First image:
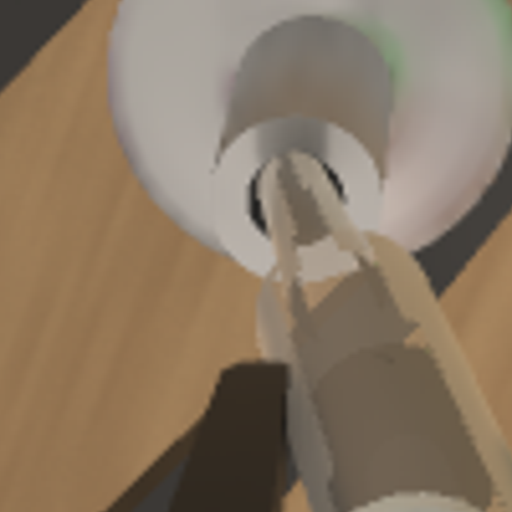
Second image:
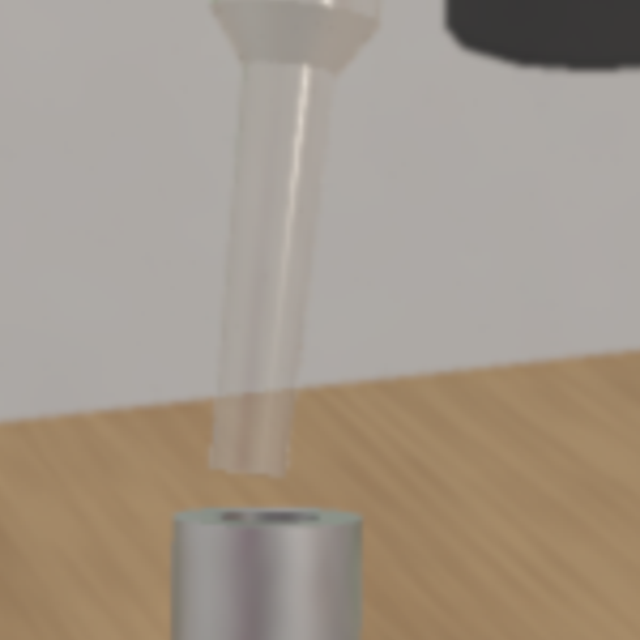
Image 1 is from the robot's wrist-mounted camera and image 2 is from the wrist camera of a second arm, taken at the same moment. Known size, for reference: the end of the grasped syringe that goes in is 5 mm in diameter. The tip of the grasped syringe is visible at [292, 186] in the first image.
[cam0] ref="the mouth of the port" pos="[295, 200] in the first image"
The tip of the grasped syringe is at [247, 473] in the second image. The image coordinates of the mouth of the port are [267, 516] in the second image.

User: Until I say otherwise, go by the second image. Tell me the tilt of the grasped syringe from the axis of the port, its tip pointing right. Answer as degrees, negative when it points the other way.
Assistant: -5

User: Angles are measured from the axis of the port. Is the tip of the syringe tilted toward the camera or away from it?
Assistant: toward

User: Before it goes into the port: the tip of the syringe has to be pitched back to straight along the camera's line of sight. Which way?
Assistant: Away from the lens

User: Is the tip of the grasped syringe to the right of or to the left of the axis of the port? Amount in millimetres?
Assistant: 1.1 mm left

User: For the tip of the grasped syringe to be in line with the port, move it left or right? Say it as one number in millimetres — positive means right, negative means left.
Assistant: +1.1

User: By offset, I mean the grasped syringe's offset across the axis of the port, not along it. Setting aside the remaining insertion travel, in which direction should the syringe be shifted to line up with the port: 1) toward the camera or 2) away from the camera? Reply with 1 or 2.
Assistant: 1

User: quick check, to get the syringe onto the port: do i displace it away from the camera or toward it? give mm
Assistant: toward the camera, 1.1 mm
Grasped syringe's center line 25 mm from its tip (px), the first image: [345, 317]
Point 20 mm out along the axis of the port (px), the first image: [277, 316]
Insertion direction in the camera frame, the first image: [-0.02, -0.17, 0.99]
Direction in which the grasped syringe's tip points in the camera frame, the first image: [-0.18, -0.13, 0.97]
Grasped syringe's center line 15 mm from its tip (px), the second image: [276, 195]
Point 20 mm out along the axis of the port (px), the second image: [271, 138]
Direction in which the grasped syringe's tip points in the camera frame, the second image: [-0.10, 0.99, -0.05]
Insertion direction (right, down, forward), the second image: [-0.01, 1.00, 0.08]
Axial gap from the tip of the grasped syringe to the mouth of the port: 2.2 mm
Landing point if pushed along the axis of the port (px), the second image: [247, 514]
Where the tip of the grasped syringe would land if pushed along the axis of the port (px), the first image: [294, 174]

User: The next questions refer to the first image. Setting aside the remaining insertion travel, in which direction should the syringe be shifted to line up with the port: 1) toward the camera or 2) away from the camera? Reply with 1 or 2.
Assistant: 2

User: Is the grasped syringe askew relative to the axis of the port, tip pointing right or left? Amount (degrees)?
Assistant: 8 deg left

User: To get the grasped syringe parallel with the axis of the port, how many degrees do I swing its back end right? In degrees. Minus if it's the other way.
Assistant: -8
